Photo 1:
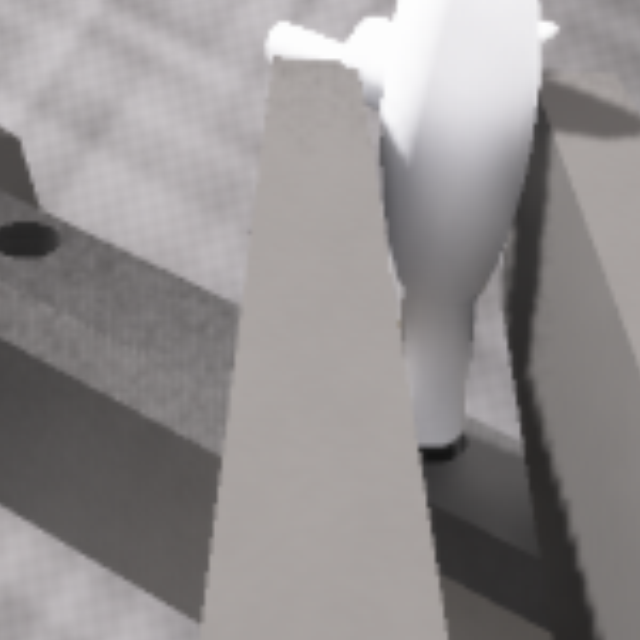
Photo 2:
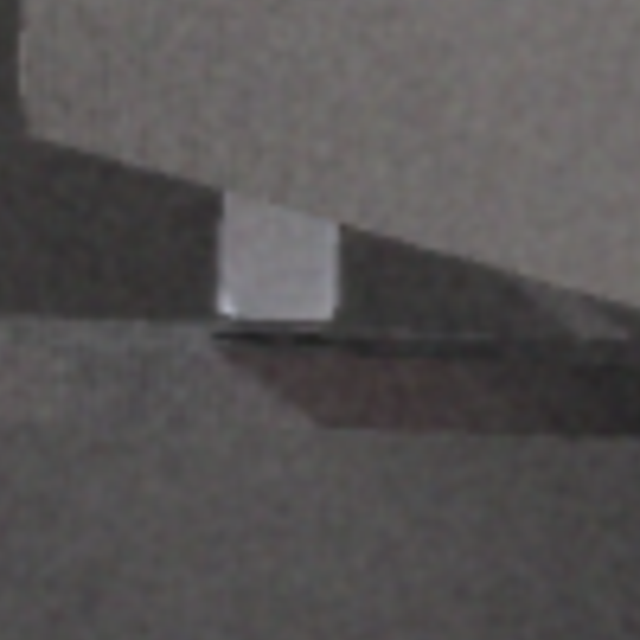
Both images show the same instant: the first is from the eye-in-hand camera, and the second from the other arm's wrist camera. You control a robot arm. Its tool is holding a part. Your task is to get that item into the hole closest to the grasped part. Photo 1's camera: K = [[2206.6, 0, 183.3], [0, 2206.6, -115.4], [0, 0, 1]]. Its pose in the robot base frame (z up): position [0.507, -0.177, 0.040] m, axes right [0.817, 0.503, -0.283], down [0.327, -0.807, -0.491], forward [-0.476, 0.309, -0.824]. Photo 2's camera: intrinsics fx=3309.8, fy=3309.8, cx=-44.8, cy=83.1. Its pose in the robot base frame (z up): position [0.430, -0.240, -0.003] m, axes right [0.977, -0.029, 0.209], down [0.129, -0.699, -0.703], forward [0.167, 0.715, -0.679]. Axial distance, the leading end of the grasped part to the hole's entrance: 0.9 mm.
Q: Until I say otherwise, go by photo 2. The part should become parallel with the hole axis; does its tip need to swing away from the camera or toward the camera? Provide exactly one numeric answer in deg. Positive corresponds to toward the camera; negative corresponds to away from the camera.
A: 0
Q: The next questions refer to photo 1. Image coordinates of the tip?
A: (426,425)
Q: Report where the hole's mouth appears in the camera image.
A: (425,438)
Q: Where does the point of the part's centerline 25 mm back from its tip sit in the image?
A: (462,66)
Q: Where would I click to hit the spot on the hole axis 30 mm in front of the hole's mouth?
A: (471,1)
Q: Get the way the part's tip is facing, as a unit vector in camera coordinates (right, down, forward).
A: [-0.04, 0.93, 0.36]
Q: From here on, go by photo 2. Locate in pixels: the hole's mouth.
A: (275,337)
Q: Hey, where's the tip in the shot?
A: (275,314)
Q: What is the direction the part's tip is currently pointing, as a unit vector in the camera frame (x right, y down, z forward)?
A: [-0.04, 1.00, 0.05]
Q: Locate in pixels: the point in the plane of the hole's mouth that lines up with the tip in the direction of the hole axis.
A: (274,337)
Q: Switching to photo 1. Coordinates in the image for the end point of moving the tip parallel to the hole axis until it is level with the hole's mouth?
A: (425,438)
